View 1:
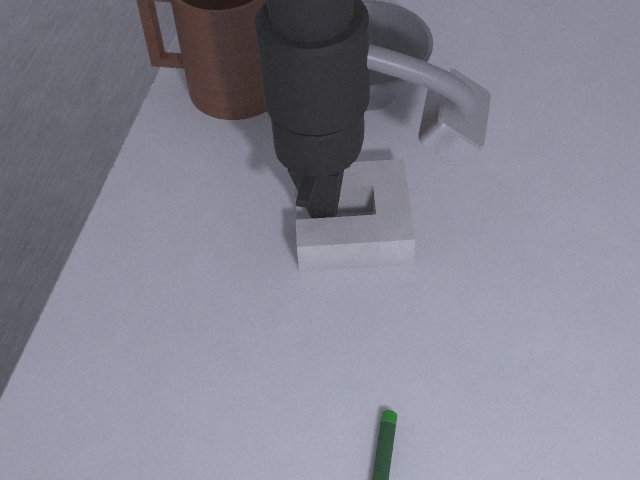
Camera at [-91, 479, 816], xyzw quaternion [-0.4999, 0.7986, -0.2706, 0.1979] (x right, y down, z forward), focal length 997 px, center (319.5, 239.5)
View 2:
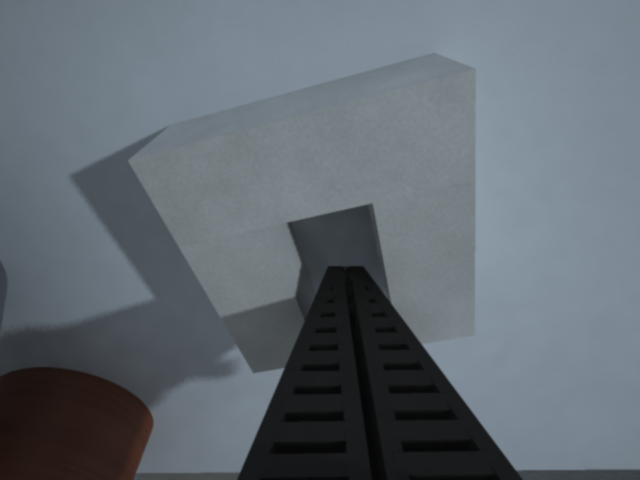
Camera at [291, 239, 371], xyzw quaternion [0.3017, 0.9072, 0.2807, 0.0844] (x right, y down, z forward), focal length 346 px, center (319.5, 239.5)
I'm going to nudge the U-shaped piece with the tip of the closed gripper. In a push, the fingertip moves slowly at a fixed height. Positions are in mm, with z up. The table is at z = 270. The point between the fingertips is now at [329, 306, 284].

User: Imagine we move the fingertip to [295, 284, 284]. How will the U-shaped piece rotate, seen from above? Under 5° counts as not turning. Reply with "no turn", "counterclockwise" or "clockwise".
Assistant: counterclockwise

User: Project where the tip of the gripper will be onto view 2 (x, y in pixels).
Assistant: [403, 177]

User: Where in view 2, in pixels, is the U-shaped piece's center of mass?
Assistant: [328, 224]

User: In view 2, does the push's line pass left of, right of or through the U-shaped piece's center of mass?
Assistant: Right of it
